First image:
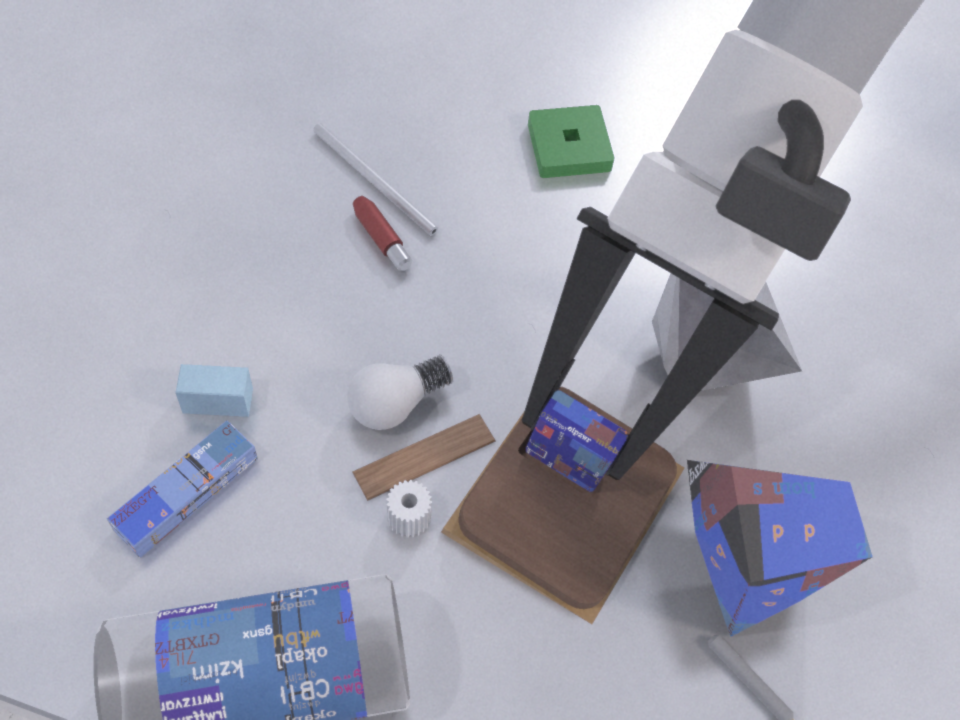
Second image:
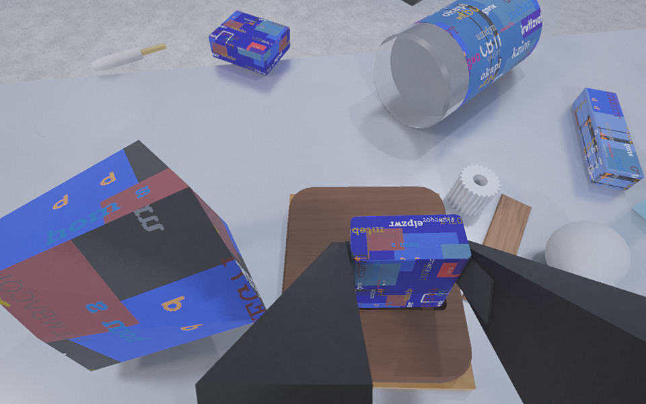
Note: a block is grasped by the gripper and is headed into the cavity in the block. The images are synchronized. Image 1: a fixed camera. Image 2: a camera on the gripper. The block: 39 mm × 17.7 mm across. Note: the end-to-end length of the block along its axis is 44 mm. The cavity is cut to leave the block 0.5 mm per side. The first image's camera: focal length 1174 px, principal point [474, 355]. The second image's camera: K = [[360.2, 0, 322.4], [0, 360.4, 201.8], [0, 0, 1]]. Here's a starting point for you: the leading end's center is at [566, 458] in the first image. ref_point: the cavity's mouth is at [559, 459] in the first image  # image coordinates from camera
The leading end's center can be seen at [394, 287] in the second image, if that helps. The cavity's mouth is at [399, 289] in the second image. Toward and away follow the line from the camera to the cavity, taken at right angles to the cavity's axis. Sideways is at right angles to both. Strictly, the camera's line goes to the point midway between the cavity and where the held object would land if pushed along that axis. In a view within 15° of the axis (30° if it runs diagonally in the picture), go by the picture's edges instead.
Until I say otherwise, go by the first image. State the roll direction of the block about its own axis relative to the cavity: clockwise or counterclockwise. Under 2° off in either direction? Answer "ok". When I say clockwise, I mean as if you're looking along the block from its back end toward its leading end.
ok

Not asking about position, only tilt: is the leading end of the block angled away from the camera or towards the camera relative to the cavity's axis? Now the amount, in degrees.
away, 3°

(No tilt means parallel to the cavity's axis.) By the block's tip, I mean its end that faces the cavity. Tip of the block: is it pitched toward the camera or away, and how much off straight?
Away, 3°
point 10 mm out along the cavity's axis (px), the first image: [563, 451]
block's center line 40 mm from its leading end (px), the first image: [582, 428]
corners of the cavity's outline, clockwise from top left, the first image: [535, 423], [603, 466], [585, 495], [516, 451]
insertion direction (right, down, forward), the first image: [-0.13, 0.46, 0.88]
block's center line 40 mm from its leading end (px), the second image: [406, 242]
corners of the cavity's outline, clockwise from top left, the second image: [354, 269], [441, 269], [447, 310], [355, 309]
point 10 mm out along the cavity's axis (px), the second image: [402, 281]
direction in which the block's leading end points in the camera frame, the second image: [0.05, 0.59, 0.81]
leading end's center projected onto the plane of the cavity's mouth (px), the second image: [393, 290]
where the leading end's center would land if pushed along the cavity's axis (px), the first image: [565, 461]

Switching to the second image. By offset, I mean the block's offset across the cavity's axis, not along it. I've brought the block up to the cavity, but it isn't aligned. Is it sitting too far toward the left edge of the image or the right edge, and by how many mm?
The left edge, 2.2 mm

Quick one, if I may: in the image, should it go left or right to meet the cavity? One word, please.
right
